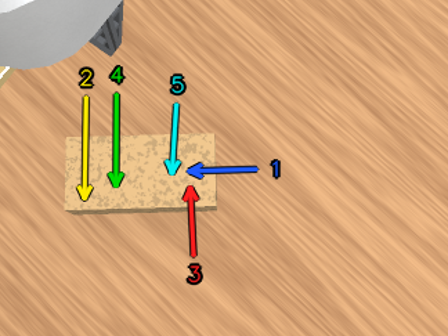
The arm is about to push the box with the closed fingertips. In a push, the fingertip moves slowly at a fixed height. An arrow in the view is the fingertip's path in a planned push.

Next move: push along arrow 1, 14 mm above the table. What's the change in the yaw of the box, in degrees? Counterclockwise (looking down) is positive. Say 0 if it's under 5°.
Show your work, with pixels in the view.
The push goes from (255, 169) to (189, 171).
In the view, it goes mostly left.
The center of mass is at (143, 174).
The push's line passes through the center of mass.
Pushing left, through the center of mass, slides it with almost no turn.
Answer: 0
